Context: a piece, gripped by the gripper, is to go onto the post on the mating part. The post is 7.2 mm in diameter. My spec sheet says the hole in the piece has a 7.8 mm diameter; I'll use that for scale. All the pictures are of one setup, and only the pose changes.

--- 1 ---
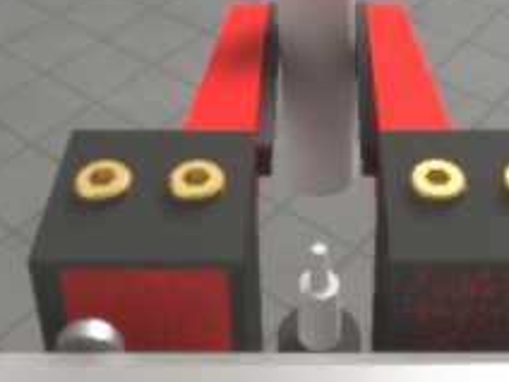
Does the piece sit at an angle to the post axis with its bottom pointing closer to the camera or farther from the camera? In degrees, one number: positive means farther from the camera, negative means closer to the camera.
-1

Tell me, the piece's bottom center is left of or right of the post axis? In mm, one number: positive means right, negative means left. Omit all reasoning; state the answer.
+0.3

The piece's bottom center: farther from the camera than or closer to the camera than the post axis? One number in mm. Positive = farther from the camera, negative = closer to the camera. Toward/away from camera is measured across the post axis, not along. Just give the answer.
-2.0

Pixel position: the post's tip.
(319, 248)

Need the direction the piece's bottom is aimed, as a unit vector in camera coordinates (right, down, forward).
[0.03, 0.88, 0.47]

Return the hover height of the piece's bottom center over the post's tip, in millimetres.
17.7 mm

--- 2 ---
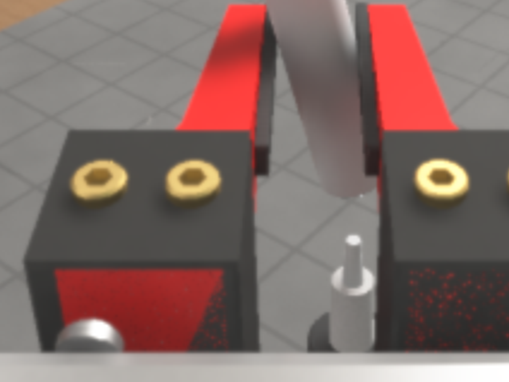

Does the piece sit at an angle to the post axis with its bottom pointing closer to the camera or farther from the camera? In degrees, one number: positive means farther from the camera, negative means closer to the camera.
-1

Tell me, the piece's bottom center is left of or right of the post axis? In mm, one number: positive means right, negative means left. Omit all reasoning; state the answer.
0.0

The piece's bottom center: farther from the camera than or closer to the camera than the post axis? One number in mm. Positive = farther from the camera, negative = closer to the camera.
+0.3

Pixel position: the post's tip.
(353, 239)

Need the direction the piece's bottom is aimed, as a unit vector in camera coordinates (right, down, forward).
[0.24, 0.90, 0.37]

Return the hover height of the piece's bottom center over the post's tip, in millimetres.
11.8 mm

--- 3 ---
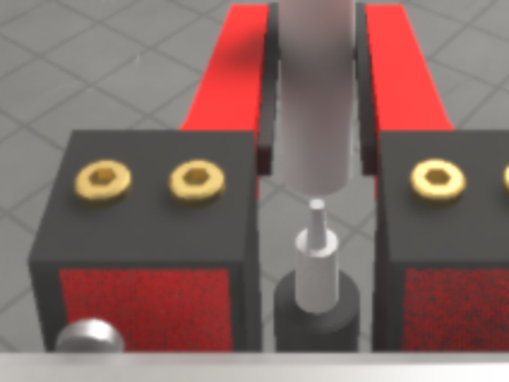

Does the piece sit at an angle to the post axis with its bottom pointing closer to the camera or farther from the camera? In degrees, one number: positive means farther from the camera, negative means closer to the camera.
0

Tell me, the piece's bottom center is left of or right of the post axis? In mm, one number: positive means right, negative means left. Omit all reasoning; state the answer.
0.0

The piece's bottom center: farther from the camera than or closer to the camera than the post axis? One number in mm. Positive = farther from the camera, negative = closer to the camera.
0.0

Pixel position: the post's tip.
(316, 204)

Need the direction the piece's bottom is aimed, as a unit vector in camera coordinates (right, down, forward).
[0.00, 0.88, 0.48]

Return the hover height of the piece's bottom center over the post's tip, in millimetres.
6.3 mm

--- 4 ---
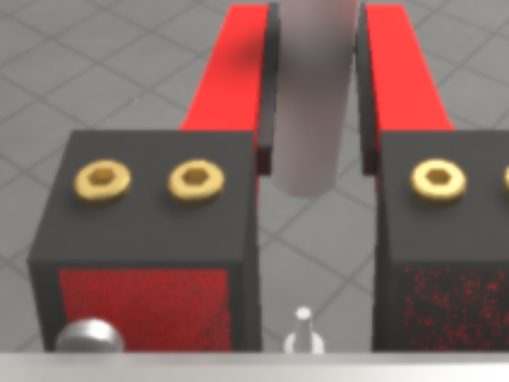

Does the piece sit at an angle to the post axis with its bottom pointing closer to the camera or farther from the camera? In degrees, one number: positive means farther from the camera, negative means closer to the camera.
-3

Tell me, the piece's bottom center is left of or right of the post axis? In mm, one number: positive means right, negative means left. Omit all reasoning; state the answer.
+0.1

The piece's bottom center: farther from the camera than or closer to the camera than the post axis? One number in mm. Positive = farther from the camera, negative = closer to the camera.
+1.8

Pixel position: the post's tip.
(303, 313)

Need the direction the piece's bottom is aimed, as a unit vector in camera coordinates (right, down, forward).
[-0.09, 0.90, 0.44]

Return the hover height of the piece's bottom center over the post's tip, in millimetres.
27.7 mm

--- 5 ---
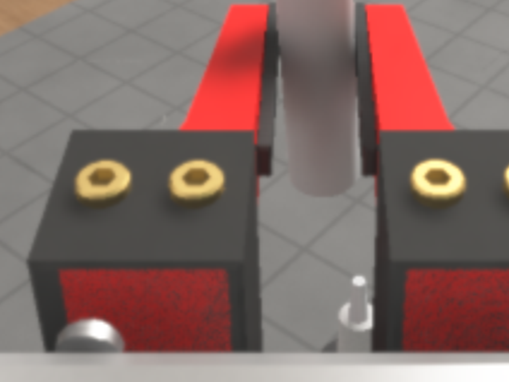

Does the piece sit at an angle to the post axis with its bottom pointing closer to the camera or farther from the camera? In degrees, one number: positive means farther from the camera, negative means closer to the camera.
+1

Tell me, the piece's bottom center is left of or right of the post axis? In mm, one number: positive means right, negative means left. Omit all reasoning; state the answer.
-5.8

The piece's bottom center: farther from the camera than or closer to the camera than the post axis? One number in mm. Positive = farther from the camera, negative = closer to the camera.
-5.8

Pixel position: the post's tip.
(359, 280)

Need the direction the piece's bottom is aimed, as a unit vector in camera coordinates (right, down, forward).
[0.05, 0.89, 0.45]

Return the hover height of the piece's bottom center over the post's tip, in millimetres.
27.0 mm

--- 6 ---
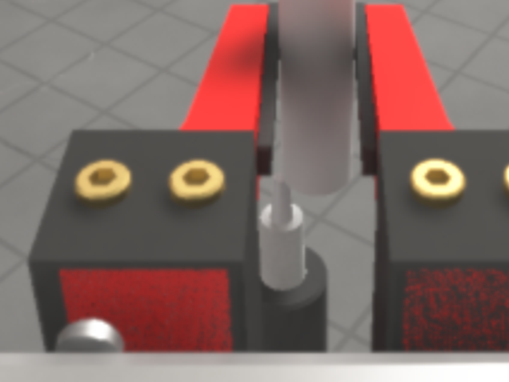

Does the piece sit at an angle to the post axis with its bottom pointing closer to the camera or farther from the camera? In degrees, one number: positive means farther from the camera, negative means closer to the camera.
0

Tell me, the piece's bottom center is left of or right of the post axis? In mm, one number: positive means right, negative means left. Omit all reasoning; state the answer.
+5.4

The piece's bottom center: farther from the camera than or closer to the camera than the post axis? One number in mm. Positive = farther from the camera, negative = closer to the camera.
+0.6

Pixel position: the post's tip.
(281, 177)

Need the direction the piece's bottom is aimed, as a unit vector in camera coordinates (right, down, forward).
[0.00, 0.88, 0.48]

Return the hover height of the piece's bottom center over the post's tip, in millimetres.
0.2 mm

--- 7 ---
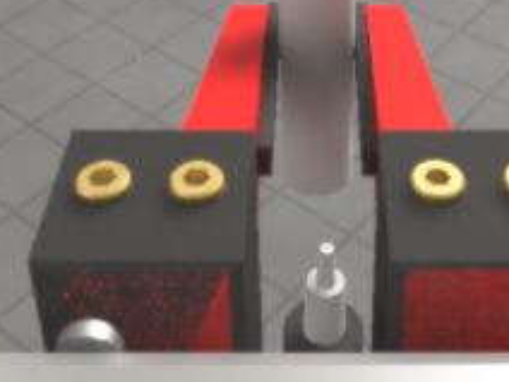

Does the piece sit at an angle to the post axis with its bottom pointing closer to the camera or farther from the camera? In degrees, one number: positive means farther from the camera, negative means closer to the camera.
-2

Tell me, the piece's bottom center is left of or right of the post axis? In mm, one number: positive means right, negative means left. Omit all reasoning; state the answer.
-2.1

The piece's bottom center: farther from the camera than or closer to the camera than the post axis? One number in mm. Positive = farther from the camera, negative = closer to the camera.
-5.1

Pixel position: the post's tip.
(327, 248)

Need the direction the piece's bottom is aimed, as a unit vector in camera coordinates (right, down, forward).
[0.00, 0.88, 0.48]

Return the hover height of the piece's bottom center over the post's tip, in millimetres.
21.6 mm
